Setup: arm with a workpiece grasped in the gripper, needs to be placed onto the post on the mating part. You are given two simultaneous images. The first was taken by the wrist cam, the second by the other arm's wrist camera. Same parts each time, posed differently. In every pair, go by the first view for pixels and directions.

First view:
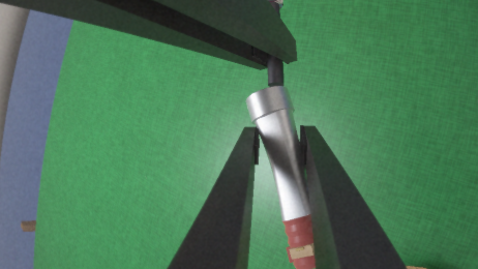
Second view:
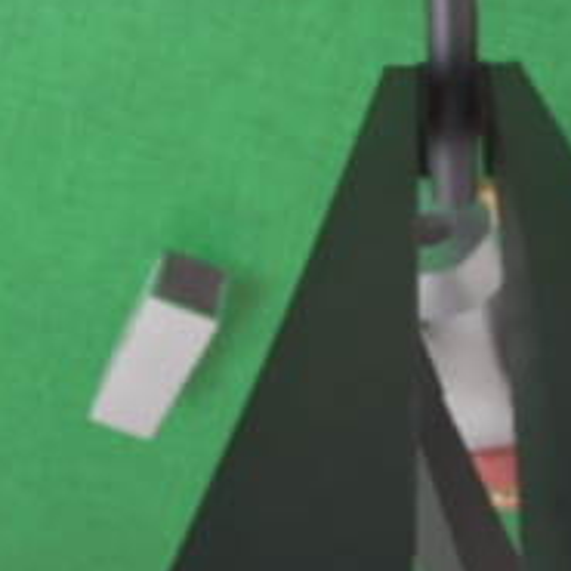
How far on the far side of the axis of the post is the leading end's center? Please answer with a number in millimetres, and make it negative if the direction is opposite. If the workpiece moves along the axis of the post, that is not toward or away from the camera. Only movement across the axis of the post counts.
0
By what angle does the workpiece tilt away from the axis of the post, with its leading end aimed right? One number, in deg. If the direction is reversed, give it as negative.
-16
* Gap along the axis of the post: 5 mm

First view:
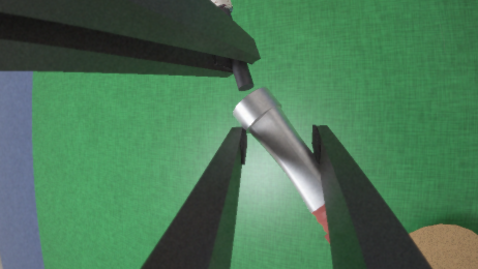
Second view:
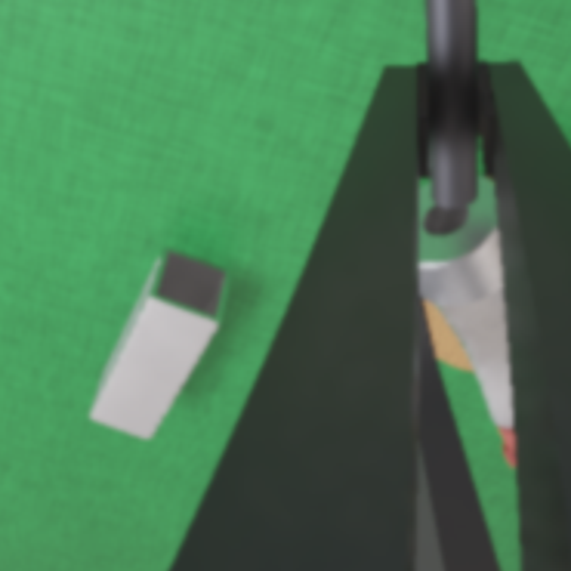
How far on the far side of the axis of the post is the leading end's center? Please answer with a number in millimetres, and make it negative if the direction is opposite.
3
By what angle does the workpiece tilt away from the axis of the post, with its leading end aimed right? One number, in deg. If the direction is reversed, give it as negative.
-21
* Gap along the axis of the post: 6 mm

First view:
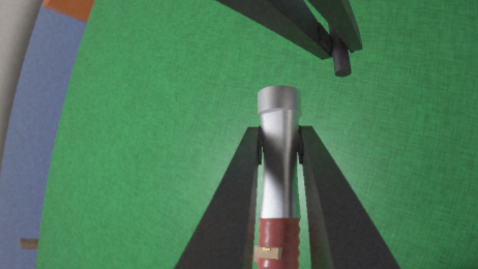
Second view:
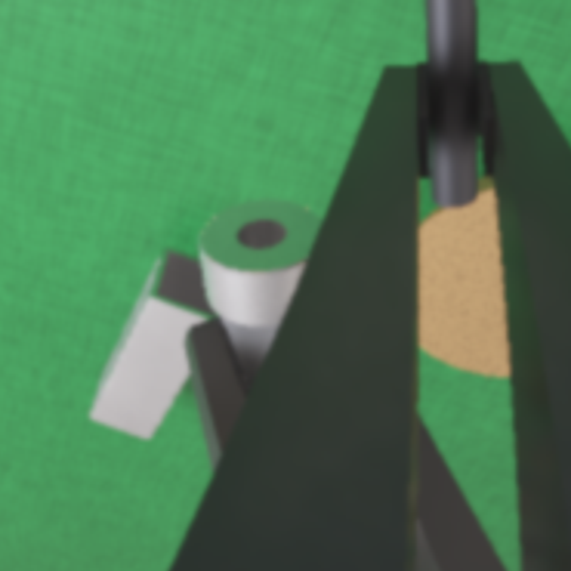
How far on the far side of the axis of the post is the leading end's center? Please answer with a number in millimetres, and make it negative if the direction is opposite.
7
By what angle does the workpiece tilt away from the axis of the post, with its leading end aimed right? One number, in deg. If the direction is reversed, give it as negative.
1
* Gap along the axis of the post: 4 mm

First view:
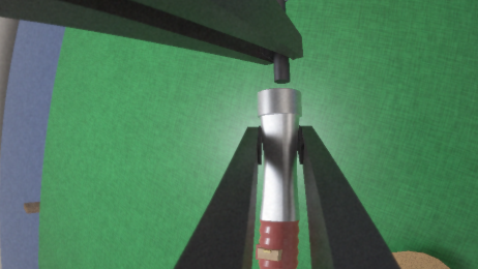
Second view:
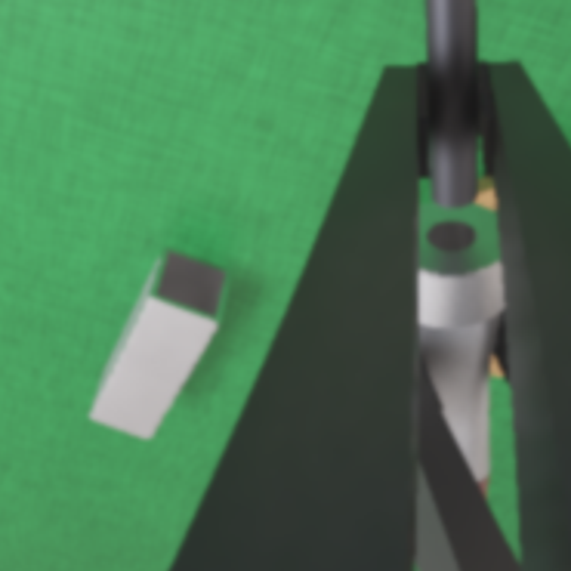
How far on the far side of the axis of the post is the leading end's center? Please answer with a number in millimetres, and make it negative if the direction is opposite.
-2
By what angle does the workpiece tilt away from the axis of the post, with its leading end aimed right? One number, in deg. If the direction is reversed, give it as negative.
0
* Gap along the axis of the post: 6 mm

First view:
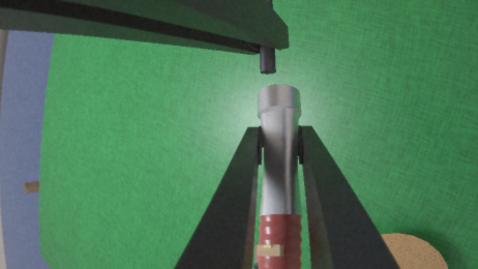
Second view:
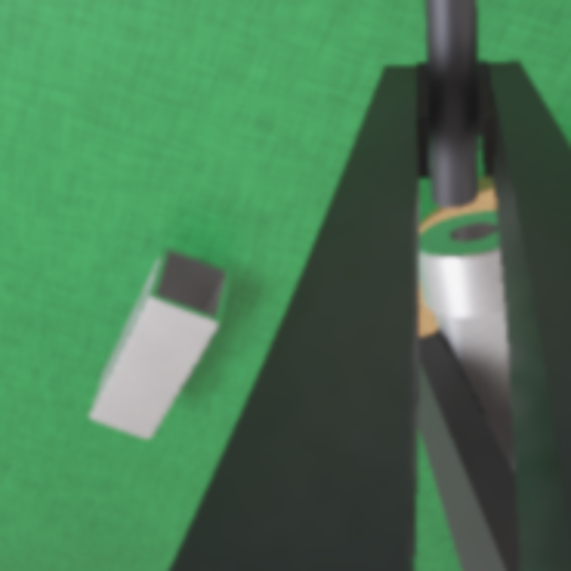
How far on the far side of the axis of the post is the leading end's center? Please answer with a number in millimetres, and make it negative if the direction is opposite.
2
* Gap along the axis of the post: 10 mm

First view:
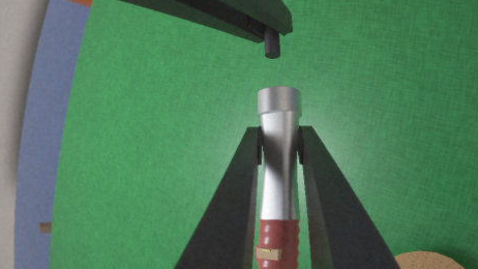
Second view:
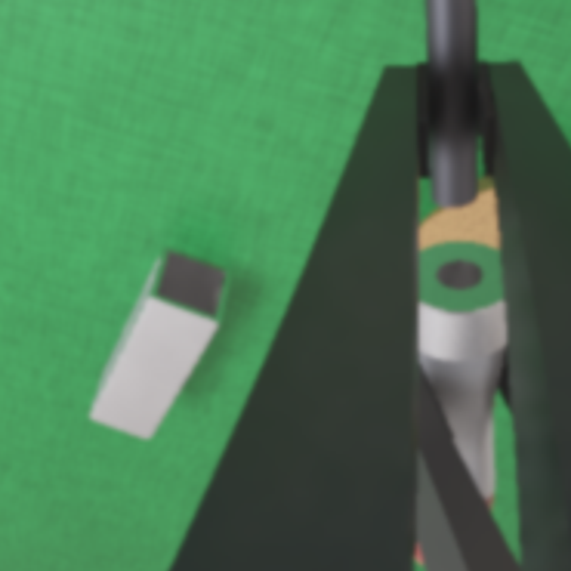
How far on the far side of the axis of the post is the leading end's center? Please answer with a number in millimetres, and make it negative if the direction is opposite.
2
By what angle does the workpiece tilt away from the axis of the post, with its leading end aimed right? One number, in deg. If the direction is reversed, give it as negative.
0
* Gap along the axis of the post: 17 mm
